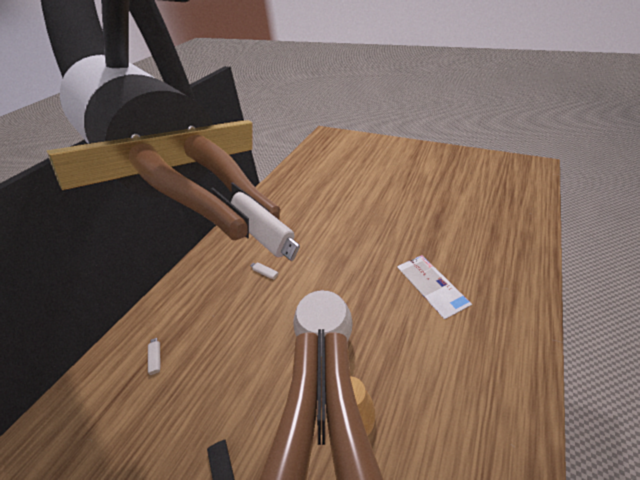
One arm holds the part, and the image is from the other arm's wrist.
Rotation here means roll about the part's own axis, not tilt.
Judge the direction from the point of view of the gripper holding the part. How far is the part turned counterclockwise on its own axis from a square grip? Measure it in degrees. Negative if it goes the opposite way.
26

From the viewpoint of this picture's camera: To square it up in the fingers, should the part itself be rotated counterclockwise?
Yes

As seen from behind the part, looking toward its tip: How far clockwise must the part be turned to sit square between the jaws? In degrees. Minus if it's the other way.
26
